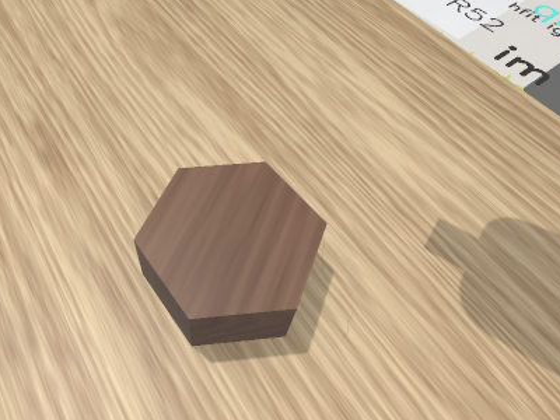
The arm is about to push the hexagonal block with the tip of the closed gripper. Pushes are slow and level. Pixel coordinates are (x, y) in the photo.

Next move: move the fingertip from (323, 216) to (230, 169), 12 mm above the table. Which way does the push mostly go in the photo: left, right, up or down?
left

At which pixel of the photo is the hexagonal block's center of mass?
(230, 250)

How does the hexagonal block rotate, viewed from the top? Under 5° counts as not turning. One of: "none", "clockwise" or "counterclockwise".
counterclockwise
